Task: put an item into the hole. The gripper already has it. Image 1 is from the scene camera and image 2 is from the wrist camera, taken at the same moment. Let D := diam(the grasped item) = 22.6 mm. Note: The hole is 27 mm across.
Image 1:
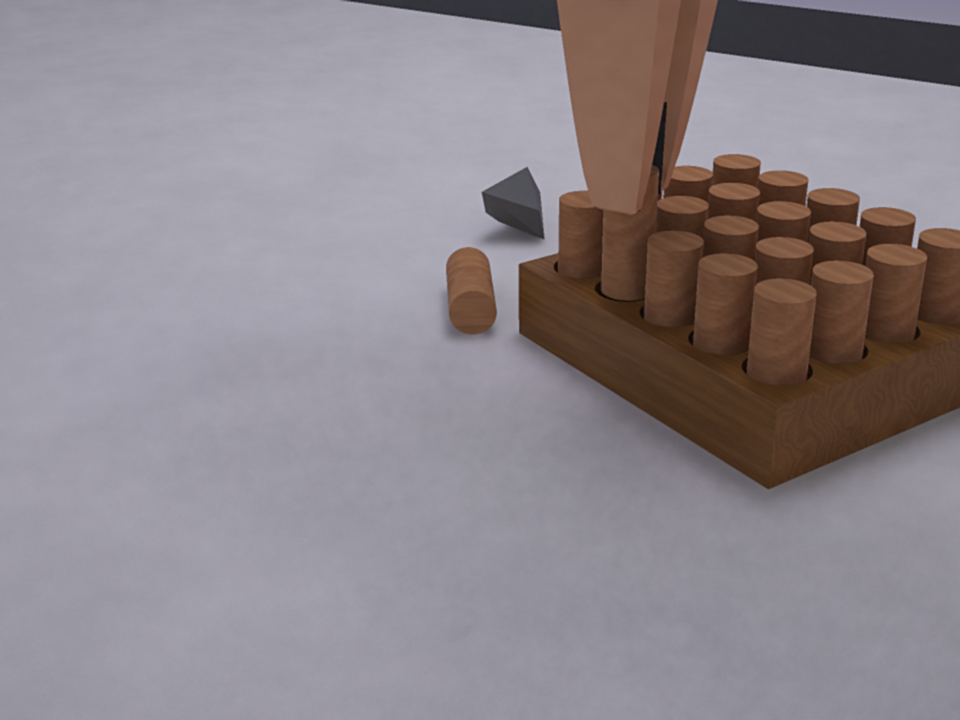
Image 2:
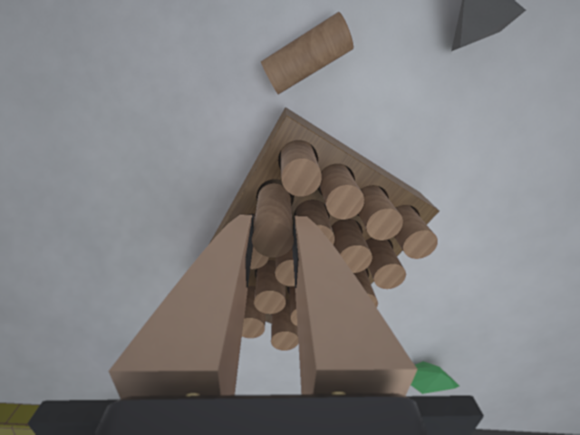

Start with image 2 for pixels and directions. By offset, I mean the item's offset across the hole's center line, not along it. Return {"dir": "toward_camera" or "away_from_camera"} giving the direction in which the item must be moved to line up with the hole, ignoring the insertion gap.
{"dir": "toward_camera"}
